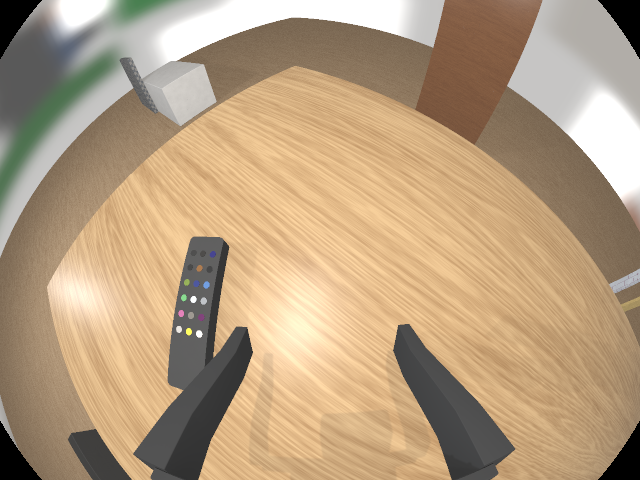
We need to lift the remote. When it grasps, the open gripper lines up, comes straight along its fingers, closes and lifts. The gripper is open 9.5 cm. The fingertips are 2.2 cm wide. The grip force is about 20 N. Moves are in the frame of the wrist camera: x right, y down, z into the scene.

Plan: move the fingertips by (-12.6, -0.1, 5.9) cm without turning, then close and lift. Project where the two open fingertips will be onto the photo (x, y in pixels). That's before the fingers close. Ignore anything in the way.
(158, 300) and (236, 308)

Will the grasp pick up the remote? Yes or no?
Yes
